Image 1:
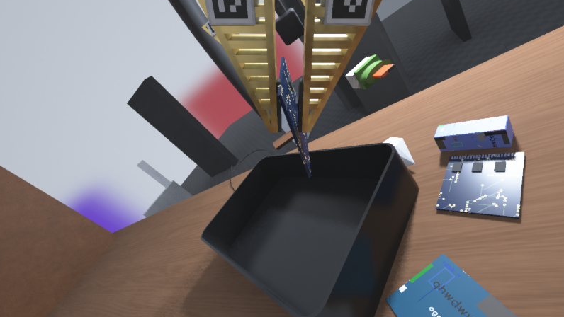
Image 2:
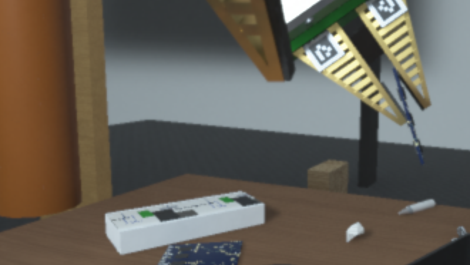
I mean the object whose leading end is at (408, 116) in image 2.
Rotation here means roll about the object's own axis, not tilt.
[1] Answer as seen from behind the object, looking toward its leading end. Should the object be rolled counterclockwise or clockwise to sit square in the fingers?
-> clockwise
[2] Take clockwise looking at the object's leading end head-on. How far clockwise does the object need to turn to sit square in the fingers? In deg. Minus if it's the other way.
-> -18.3
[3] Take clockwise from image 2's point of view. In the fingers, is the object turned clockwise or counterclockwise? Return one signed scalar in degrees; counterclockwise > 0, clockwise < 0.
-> -18.3
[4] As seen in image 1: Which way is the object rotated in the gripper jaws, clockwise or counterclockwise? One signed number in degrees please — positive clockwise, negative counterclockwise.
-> -18.3
